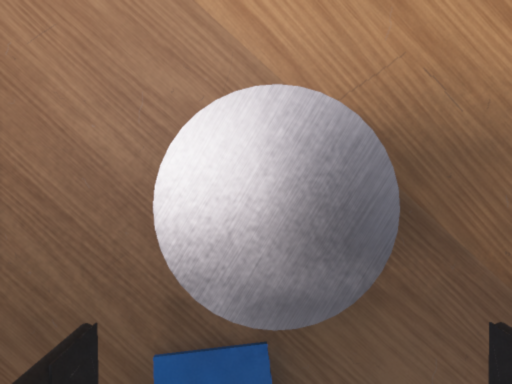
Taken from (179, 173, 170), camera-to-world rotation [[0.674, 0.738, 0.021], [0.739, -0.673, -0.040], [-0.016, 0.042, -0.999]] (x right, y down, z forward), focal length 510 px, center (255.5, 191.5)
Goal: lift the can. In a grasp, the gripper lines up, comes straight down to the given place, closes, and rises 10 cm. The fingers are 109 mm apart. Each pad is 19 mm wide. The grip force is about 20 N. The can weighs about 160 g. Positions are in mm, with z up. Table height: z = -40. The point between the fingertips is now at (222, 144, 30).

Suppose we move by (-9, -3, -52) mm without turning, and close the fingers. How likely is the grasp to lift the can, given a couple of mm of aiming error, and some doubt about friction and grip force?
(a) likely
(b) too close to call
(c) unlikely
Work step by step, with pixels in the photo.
Open fingertips: (119, 293) and (406, 292)
Their height above the table: 18 mm
Way in: clear.
The fingers overlap it by 17 mm from their tips.
They meet a corner or a slope.
That's too steep for friction to hold.
Answer: c

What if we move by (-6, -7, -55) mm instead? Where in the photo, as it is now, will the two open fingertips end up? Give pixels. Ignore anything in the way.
(119, 304) and (401, 303)
